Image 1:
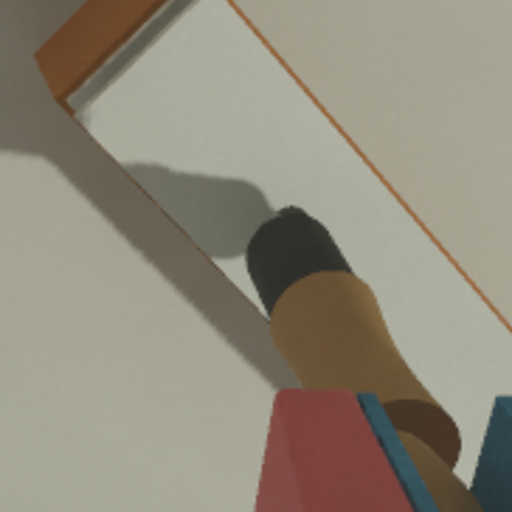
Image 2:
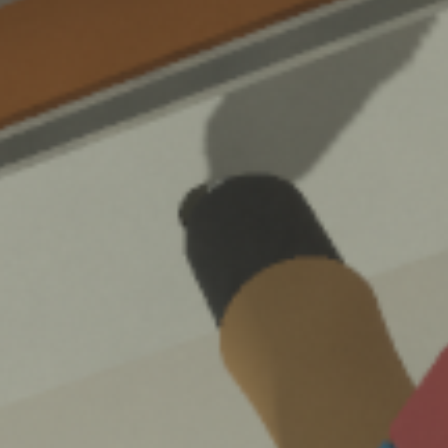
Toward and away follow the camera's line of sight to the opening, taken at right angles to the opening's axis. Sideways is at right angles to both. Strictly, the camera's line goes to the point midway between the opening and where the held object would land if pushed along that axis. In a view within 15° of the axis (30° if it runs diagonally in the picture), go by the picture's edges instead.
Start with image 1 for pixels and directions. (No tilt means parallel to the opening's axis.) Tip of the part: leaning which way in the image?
Right
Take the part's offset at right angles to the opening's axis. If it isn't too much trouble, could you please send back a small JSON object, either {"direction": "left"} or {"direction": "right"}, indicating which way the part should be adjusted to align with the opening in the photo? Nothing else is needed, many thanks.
{"direction": "right"}
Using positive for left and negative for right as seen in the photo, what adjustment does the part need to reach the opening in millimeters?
-3 mm
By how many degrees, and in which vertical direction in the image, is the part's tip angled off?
2° up
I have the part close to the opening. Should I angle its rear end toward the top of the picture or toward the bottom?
Top
